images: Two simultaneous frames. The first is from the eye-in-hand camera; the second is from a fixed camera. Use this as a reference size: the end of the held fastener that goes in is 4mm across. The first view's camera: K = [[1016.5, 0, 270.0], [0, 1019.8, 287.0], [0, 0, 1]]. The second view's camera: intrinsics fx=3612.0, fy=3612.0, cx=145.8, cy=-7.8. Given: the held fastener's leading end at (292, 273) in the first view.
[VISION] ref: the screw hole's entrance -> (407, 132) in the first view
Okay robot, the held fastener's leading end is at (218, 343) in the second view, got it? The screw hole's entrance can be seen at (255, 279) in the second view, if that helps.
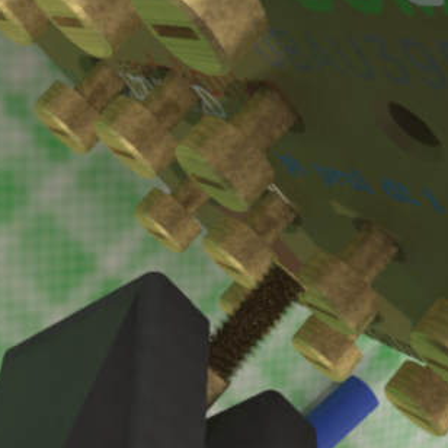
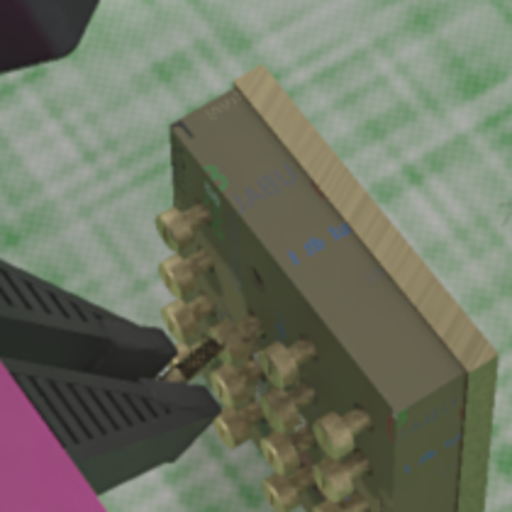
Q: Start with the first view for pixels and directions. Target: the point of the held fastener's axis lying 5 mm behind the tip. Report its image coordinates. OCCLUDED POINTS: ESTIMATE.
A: (247, 325)
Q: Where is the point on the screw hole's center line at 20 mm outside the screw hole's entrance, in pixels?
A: (216, 355)
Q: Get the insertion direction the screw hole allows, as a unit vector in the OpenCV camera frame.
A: [0.64, -0.75, 0.19]
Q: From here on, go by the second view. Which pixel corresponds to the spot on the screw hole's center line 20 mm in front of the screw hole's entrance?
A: (162, 334)
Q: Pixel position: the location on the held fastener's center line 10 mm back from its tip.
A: (175, 377)
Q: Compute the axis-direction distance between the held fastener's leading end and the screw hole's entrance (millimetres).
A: 11.1 mm
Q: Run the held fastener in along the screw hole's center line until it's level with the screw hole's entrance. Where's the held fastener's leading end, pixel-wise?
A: (269, 312)
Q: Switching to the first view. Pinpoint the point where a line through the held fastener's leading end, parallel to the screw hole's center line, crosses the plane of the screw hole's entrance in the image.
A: (385, 163)
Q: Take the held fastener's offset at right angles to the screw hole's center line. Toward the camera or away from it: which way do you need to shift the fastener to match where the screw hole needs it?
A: Toward
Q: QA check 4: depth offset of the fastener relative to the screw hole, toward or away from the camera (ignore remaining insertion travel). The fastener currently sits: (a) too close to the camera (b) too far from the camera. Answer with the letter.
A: b
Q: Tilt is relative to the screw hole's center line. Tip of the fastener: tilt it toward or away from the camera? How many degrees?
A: Away, 10°
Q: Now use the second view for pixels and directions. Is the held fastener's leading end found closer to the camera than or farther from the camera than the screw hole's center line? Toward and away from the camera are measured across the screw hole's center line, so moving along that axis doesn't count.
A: farther
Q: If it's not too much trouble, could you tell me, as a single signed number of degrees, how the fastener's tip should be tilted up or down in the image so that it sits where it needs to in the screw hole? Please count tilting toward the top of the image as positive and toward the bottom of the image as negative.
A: -8°
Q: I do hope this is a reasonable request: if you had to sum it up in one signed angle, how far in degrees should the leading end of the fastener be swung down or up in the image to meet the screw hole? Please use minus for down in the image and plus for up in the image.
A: -8°
